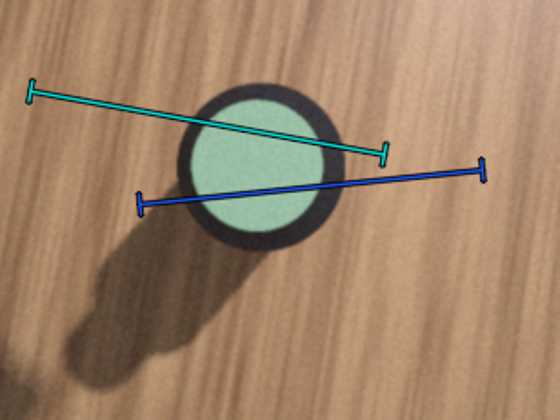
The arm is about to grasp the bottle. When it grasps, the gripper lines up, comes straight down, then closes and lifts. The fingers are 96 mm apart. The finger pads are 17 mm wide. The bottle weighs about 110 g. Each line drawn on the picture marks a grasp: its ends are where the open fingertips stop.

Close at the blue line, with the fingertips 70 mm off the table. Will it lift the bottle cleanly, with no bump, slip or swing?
Yes
